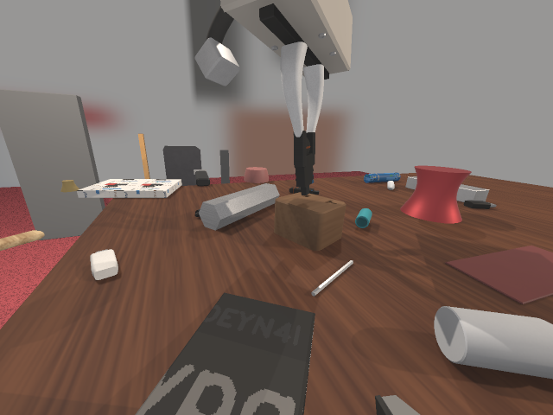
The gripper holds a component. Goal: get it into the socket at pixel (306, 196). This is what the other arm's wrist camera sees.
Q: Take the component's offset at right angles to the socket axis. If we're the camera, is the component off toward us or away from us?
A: toward us

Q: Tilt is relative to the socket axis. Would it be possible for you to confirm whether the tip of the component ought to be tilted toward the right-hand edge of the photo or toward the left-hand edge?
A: It ought to be tilted toward the left-hand edge.
